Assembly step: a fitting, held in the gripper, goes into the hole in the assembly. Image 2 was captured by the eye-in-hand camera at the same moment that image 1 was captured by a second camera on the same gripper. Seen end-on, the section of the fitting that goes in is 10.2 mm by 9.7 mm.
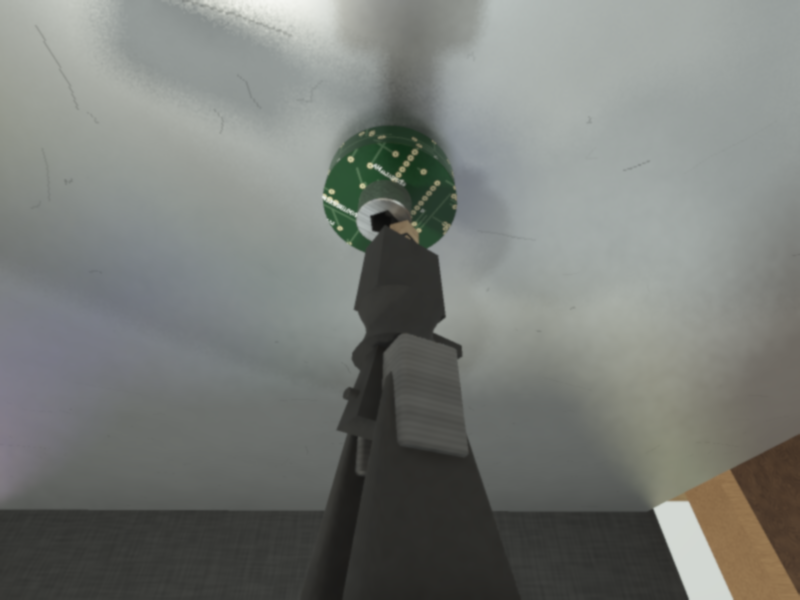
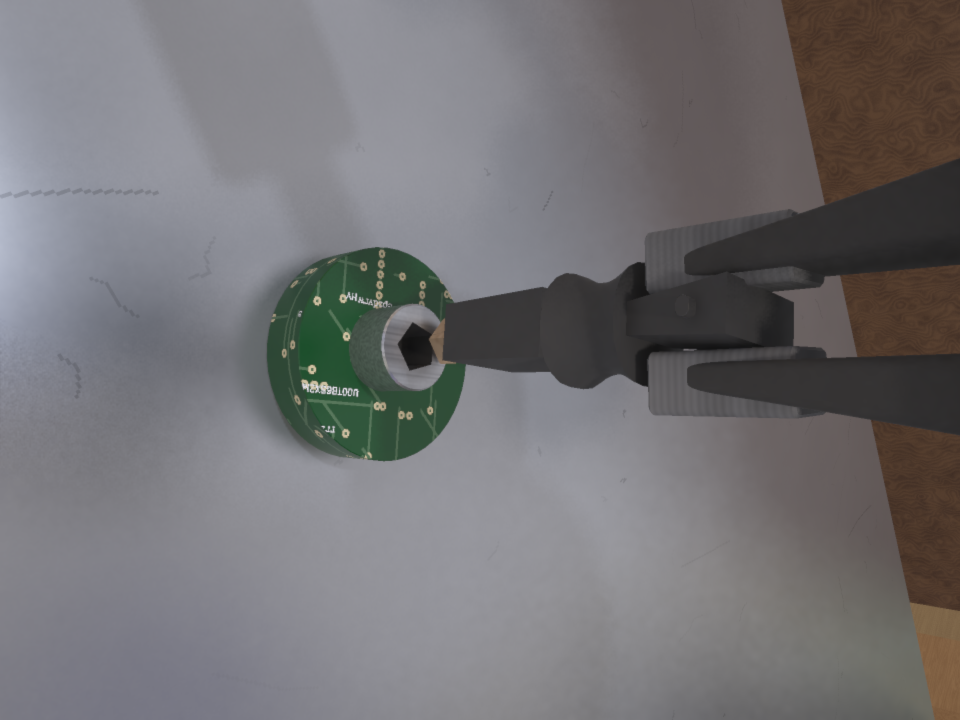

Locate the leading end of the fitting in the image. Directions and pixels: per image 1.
x=403, y=231
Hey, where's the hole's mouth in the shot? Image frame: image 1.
x=384, y=223
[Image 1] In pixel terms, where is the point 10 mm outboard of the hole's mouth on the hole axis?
x=382, y=241
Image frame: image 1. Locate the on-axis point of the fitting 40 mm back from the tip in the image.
x=399, y=320
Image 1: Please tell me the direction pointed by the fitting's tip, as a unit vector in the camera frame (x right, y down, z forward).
[0.03, -0.74, 0.67]
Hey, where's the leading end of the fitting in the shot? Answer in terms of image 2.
x=446, y=342
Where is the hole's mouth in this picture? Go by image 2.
x=417, y=347
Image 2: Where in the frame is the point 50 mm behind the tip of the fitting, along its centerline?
x=636, y=326
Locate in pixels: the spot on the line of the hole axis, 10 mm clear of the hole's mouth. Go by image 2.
x=448, y=345
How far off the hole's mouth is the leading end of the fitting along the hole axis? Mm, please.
2.0 mm
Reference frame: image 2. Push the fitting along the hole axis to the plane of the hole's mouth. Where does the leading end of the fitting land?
x=439, y=342
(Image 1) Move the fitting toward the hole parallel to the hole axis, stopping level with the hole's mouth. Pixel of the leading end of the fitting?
x=403, y=228
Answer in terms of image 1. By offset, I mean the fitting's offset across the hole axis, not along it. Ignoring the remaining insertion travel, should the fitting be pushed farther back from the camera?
No.
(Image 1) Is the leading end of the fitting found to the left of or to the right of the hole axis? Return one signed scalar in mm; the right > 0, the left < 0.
6.8
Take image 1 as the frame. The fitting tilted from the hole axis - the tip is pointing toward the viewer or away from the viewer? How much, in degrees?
Away, 1°
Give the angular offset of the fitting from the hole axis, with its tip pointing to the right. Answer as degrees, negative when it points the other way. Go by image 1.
1
